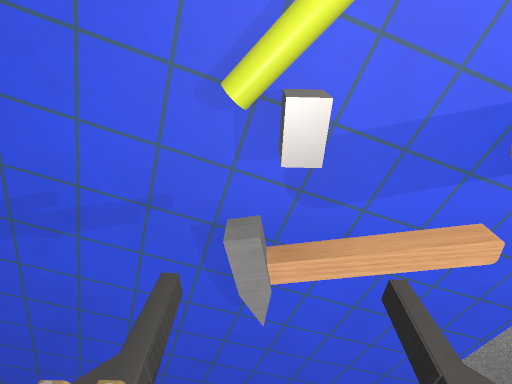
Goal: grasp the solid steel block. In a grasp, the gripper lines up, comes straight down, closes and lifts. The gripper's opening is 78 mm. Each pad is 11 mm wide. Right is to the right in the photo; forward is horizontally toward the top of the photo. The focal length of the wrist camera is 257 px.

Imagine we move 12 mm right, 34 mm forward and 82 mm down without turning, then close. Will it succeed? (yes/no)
yes
